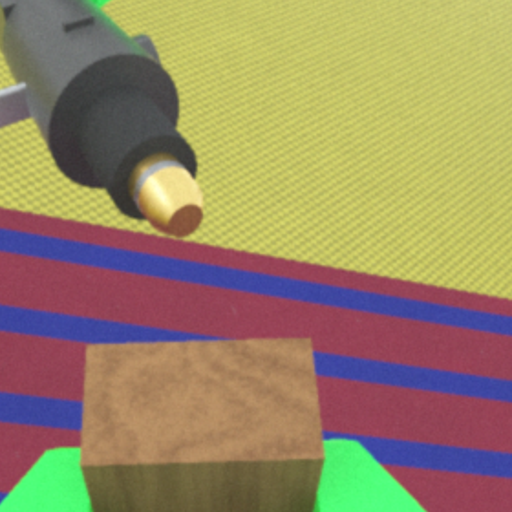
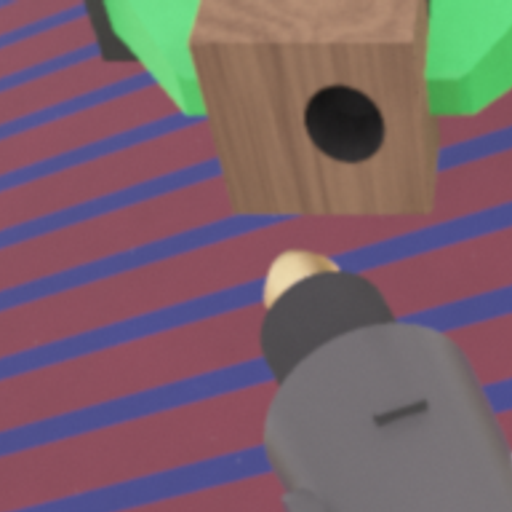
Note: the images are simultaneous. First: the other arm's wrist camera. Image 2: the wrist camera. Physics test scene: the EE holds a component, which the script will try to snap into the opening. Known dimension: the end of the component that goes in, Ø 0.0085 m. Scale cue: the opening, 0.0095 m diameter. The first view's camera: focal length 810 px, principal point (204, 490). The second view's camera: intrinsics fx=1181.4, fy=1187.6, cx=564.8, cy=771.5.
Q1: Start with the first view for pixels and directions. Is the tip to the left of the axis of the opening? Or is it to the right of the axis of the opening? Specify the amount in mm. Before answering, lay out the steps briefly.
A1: Tip at (185, 221), opening at (172, 391)
Gap along the axis ≈ 28.4 mm
Pushed straight in, it lands at (189, 385)
Its miss has a component of 17.2 px right
Scale that way ≈ 8.19 px/mm
Offset = 17.2 / 8.19 = 2.1 mm
Final answer: 2.1 mm right
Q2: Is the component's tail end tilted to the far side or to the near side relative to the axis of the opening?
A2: Far side
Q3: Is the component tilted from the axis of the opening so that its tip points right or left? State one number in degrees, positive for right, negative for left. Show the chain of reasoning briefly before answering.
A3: Tip at (185, 221)
50 mm back along its center line: (51, 37)
If it were straight, that would be at (180, 12)
The difference has a component of 129.6 px left
At about 5.96 px/mm, that's 129.6 / 5.96 = 21.7 mm
Its tail end leans asin(21.7 / 50) = 26° that way, so its tip points right
Final answer: 26
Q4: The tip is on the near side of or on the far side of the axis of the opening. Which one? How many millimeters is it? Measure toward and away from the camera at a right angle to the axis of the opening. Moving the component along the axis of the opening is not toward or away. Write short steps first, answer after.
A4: The first view: tip at (185, 221), opening at (172, 391)
The second view: tip at (295, 273), opening at (344, 125)
Let g be the gap along the axis, d the offset away from the first view's camera, and s the offset to the right in the first view
s ≈ 2.1 mm
In the first view it looks 23.5 mm out along the axis: 0.8 g - 0.6 d + 0.01 s = 23.5
In the second view it looks 15.0 mm out along the axis: 0.54 g + 0.79 d + 0.3 s = 15.0
Solving: g = 28.4 mm, d = -1.2 mm
Final answer: 1.2 mm to the near side
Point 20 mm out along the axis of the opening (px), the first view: (170, 271)
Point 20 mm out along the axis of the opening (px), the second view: (325, 232)
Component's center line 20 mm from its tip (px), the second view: (361, 396)
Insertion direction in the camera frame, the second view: [0.01, -0.86, 0.50]
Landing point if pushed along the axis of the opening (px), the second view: (325, 115)
